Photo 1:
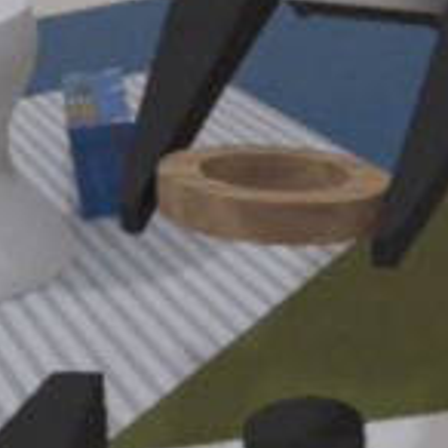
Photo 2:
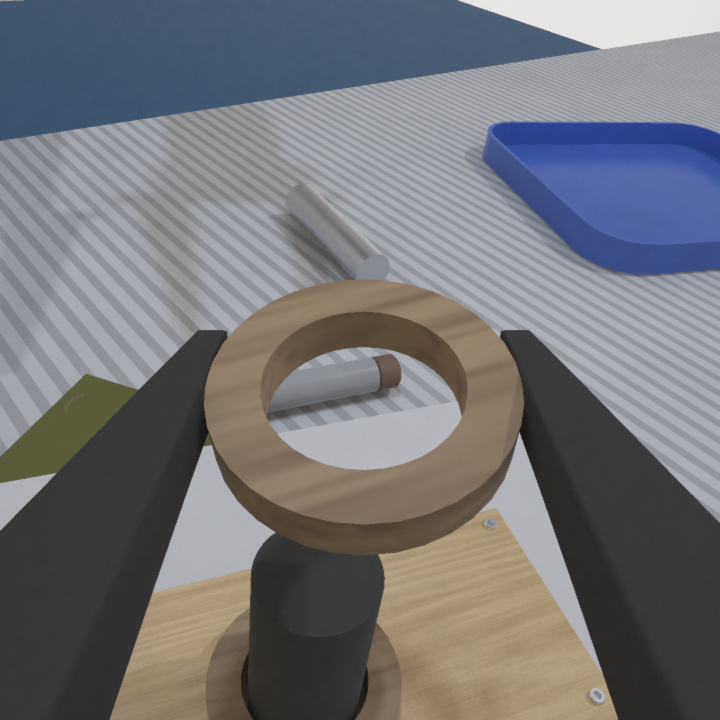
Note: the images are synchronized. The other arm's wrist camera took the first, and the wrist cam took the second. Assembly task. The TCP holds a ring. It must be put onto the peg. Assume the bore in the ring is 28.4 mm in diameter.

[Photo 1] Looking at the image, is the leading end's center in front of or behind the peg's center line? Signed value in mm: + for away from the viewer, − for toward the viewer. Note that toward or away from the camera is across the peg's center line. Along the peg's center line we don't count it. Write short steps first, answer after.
Photo 1: leading end at (272, 211), peg at (303, 428)
Photo 2: leading end at (363, 417), peg at (318, 574)
Let g be the gap along the axis, d the offset away from photo 1's camera, and s the offset to the right in photo 1
s ≈ -2.0 mm
In photo 1 it looks 41.3 mm out along the axis: 0.85 g + 0.53 d = 41.3
In photo 2 it looks 22.1 mm out along the axis: 0.57 g - 0.78 d - 0.28 s = 22.1
Solving: g = 45.2 mm, d = 5.4 mm
Answer: 5.4

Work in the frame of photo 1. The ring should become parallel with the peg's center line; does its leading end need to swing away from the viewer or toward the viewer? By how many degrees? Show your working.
If it were straight, the ring would be seen about 68° from end-on
It's seen about 74° from end-on
Its tail end leans 74 - 68 = 6° away from the viewer, so its leading end points toward the viewer
Answer: Away, 6°

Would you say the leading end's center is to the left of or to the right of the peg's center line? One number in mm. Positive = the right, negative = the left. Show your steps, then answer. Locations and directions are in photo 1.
Leading end at (272, 211), peg at (303, 428)
Gap along the axis ≈ 45.5 mm
Pushed straight on, it lands at (292, 415)
Its miss has a component of 9.7 px to the left
Scale that way ≈ 4.86 px/mm
Offset = 9.7 / 4.86 = 2.0 mm
Answer: -2.0

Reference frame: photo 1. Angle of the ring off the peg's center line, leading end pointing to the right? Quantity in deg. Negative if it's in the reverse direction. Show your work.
Leading end at (272, 211)
10 mm back along its center line: (276, 159)
If it were straight, that would be at (268, 161)
The difference has a component of 8.1 px to the right
At about 5.4 px/mm, that's 8.1 / 5.4 = 1.5 mm
Its tail end leans asin(1.5 / 10) = 9° that way, so its leading end points to the left
Answer: -9
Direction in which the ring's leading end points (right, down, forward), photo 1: [-0.07, 0.91, 0.41]
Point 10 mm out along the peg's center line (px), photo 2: (322, 541)
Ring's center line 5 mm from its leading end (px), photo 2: (363, 395)
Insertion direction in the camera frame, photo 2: [-0.11, 0.79, 0.60]
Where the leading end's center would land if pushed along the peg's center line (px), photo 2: (335, 597)
